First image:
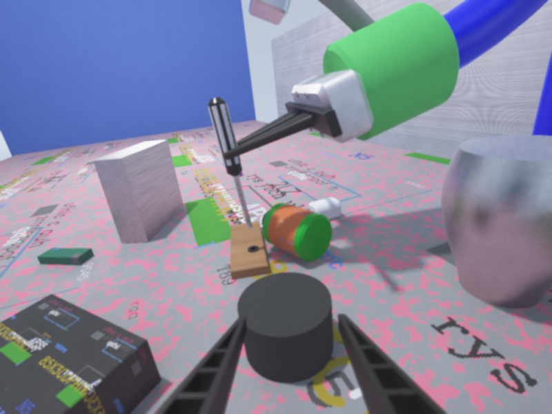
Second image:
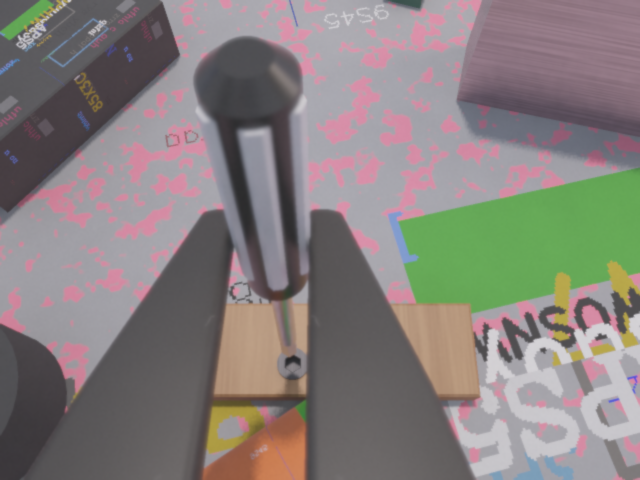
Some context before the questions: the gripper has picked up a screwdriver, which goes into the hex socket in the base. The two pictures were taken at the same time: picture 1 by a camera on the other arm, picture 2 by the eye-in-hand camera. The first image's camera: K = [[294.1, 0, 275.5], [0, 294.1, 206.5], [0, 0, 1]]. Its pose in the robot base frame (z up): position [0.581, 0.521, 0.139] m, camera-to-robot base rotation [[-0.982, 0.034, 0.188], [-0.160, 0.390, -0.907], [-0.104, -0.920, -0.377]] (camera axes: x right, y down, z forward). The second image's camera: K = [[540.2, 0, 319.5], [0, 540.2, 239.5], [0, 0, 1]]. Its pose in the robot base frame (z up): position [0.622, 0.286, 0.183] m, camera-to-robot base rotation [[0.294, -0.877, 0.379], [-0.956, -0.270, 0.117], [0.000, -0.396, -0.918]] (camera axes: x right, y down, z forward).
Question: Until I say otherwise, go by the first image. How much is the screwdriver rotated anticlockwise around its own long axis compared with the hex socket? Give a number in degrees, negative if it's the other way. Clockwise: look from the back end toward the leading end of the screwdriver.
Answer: 0

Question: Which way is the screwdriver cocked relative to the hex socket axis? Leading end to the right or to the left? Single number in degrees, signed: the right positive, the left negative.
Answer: 5

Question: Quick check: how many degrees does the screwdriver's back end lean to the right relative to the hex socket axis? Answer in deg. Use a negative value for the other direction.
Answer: -5

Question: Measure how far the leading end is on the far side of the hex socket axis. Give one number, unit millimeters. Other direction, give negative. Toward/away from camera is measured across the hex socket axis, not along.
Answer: 0
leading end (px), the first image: [249, 227]
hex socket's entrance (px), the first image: [253, 248]
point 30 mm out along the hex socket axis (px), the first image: [248, 217]
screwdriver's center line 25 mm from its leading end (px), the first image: [242, 201]
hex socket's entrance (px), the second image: [292, 363]
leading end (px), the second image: [289, 349]
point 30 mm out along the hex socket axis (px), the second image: [287, 342]
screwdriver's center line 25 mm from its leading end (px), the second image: [284, 317]
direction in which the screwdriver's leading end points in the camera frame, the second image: [0.00, 0.48, 0.88]
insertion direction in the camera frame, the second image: [0.00, 0.40, 0.92]
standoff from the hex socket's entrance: 20 mm
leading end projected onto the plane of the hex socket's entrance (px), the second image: [292, 362]
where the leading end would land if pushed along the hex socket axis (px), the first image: [252, 248]
